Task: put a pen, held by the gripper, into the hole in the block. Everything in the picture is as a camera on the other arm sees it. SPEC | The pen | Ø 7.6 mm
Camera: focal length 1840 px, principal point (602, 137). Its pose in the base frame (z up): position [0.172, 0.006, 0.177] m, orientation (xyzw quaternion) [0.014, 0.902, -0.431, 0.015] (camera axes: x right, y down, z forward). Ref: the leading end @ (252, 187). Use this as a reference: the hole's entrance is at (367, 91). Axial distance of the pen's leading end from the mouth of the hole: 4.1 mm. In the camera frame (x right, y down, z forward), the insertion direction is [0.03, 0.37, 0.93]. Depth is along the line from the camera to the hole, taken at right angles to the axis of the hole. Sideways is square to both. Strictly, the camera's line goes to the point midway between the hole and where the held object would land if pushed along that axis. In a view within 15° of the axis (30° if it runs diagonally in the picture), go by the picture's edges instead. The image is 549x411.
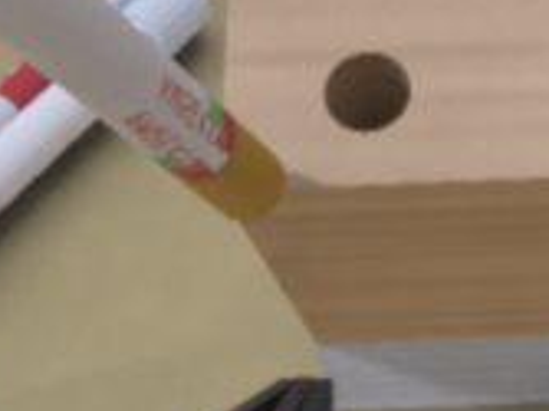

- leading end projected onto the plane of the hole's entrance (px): (261, 202)
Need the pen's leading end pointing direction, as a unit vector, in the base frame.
[-0.17, -0.49, -0.85]
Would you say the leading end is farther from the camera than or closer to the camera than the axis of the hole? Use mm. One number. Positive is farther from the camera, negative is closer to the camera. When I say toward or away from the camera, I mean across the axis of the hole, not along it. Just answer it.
-6
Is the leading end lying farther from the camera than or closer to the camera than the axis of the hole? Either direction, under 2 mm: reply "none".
closer
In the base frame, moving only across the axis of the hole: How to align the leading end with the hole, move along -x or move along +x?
-x
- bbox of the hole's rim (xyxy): [323, 52, 410, 132]
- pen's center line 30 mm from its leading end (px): (115, 70)
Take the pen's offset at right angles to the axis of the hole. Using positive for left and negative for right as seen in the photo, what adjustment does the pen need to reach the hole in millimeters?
-14 mm
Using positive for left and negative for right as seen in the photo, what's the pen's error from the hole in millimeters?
+14 mm
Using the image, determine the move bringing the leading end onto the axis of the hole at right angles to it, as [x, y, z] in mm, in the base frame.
[-10.3, -10.0, 5.5]
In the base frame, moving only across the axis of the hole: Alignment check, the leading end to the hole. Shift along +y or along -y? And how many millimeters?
-y, 10 mm
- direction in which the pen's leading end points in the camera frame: [0.20, 0.34, 0.92]
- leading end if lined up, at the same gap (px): (361, 75)
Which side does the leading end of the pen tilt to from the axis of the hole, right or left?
right
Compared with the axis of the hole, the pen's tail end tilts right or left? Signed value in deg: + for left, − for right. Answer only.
10
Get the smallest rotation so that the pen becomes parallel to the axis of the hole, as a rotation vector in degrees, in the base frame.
[1, -9, 5]
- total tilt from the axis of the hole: 10°
